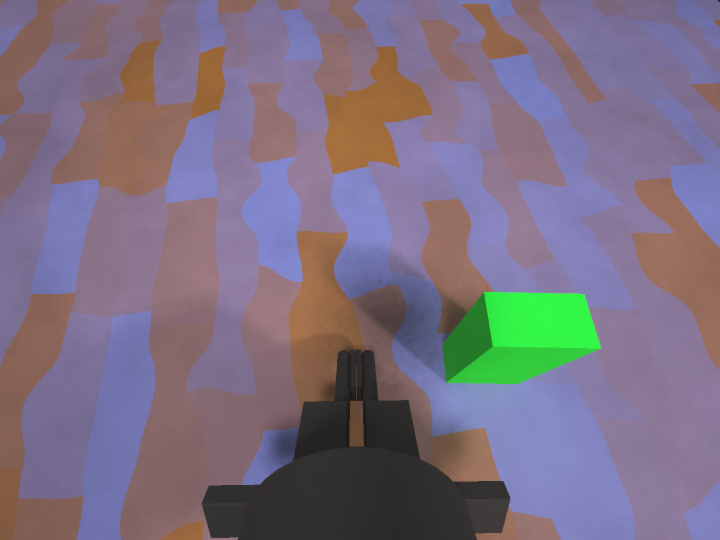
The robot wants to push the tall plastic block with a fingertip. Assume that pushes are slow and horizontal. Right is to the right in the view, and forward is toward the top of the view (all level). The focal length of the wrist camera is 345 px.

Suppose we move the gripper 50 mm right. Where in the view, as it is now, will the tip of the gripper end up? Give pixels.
(457, 357)

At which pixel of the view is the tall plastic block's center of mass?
(503, 345)

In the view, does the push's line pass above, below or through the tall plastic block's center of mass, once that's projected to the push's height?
Through it

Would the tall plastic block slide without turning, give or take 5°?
Yes

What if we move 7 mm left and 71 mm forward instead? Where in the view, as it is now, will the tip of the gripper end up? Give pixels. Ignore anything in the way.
(344, 234)

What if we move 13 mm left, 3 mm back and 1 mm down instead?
(328, 363)

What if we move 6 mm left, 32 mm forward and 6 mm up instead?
(343, 290)

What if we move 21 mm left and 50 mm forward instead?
(317, 266)

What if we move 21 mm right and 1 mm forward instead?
(398, 354)
